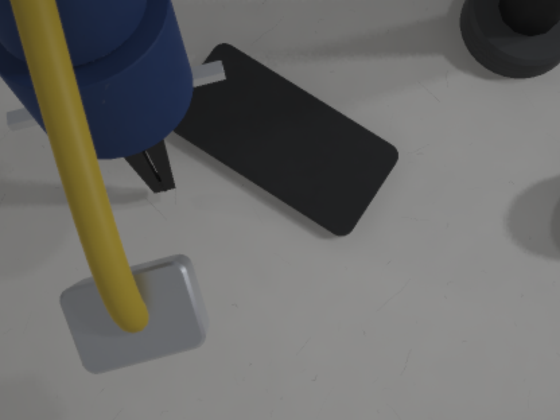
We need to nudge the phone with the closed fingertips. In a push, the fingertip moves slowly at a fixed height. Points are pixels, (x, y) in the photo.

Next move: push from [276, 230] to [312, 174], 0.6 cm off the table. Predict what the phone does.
It slides, and turns counterclockwise by about 20° (seen from above).
